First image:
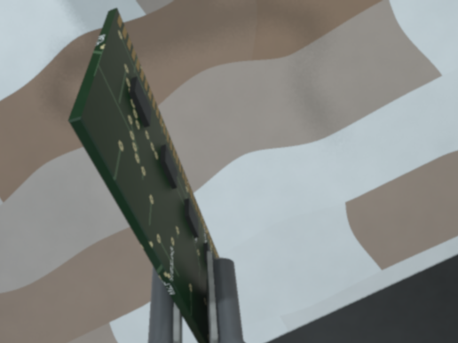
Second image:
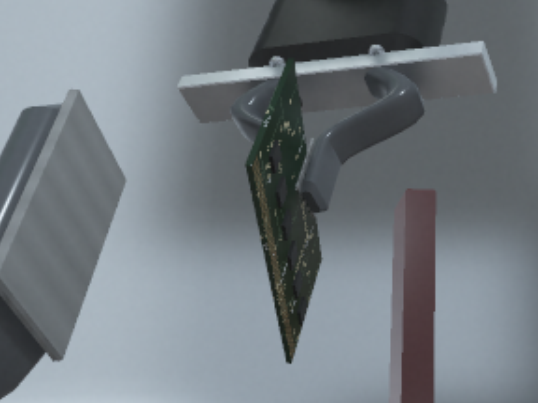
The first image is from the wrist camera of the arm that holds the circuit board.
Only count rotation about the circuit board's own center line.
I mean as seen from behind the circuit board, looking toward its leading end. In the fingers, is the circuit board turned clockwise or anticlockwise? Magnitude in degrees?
16.1 degrees anticlockwise
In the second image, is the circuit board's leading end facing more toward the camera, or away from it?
toward
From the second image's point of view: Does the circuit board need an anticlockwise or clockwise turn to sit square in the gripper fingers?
anticlockwise
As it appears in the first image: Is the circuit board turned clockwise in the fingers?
no
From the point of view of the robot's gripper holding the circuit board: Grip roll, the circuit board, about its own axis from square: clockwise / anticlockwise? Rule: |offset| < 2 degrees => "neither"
anticlockwise
